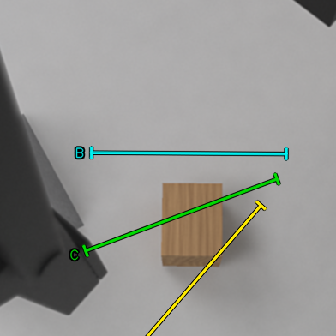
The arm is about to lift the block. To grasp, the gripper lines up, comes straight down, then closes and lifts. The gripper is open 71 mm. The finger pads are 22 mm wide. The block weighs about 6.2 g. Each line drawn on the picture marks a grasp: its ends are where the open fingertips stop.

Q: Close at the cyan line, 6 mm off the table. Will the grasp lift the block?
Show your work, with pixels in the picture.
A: Open fingertips: (91, 152) and (286, 153)
Way in: clear.
Between the pads: nothing. They close 5 mm to the side of it.
Answer: No.
